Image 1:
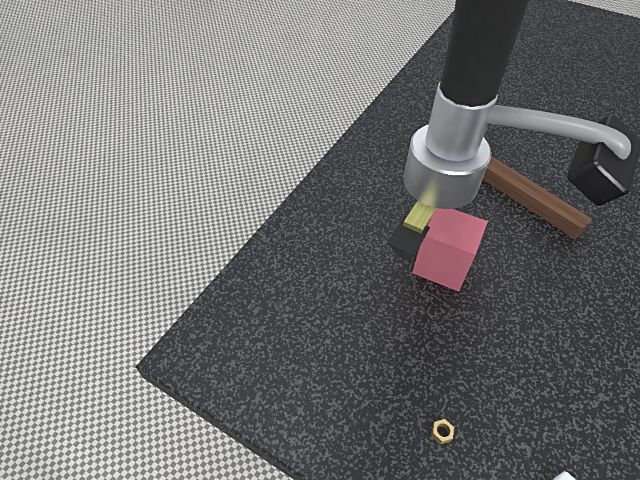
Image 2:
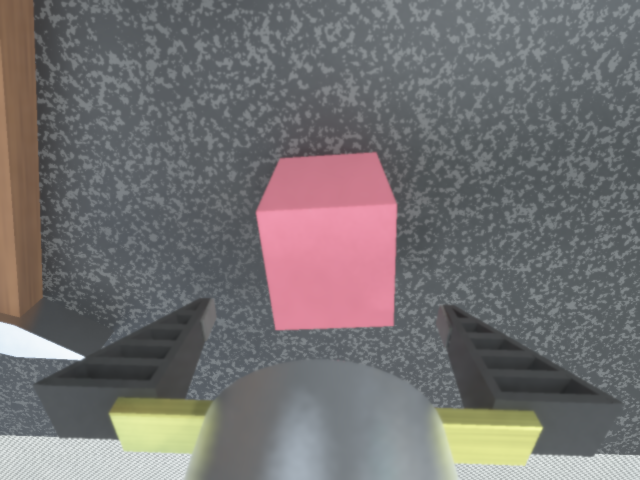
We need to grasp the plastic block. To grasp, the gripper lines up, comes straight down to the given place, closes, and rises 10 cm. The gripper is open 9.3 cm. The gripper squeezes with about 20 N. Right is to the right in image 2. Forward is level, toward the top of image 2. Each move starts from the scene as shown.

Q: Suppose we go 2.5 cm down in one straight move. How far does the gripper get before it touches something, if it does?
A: All the way

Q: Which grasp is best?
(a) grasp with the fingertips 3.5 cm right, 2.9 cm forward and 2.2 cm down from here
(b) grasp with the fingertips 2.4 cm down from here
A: (b)

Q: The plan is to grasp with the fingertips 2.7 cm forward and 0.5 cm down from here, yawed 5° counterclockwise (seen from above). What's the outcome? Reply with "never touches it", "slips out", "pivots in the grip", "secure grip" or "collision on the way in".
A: secure grip

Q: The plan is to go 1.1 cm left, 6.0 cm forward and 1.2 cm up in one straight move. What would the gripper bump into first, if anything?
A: Nothing

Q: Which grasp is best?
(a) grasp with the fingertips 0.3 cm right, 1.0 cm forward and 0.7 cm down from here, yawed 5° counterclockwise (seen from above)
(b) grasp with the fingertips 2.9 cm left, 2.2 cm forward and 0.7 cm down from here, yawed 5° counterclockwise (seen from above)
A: (a)

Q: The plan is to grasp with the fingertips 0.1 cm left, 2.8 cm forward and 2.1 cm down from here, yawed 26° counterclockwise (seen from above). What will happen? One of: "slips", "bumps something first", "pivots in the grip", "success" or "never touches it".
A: success

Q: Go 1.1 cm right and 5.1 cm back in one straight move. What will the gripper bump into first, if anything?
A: Nothing

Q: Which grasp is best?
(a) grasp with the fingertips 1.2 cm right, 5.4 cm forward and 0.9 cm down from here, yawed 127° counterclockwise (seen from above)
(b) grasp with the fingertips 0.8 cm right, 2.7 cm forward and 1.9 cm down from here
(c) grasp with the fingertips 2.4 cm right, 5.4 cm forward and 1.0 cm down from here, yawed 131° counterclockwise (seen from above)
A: (b)

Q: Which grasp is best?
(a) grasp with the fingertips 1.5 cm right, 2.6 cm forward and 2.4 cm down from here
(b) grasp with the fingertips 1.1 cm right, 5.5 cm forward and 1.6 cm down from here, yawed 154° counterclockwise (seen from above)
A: (a)
